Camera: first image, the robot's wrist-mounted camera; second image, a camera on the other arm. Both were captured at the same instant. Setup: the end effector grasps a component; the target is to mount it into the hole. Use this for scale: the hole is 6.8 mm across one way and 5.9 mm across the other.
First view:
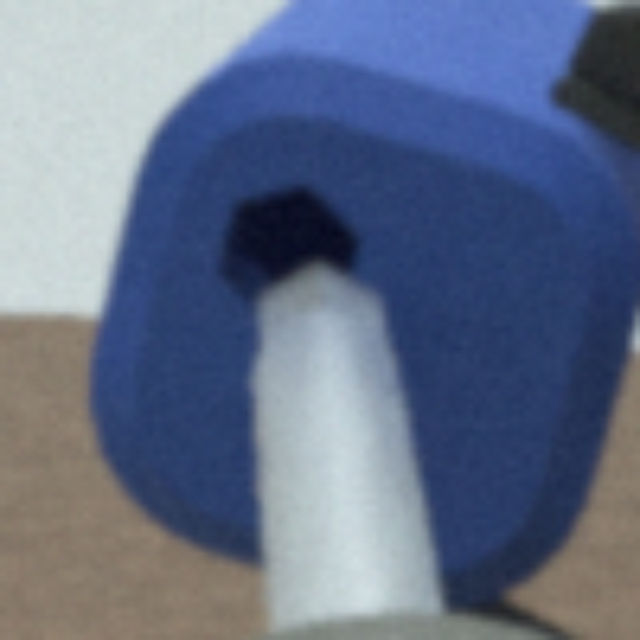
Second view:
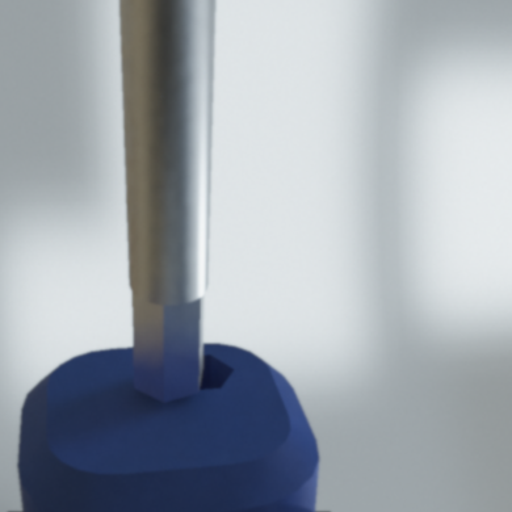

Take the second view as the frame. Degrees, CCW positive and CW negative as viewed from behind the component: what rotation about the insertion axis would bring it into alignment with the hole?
-16°

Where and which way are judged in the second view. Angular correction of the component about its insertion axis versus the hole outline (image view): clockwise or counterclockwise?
clockwise

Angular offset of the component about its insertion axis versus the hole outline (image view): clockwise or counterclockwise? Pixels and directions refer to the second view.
counterclockwise

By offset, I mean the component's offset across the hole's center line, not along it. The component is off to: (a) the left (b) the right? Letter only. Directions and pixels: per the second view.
a

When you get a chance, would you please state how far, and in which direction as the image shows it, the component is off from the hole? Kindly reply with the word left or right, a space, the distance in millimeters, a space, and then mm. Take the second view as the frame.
left 2 mm

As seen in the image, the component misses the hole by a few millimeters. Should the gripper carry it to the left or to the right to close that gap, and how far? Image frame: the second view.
To the right, 2 mm

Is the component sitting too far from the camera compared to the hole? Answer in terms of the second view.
No

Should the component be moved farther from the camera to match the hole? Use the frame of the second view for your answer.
Yes

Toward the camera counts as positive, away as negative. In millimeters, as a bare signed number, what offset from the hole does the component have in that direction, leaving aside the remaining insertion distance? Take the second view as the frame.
2

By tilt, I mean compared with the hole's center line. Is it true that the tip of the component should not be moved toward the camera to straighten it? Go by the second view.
No
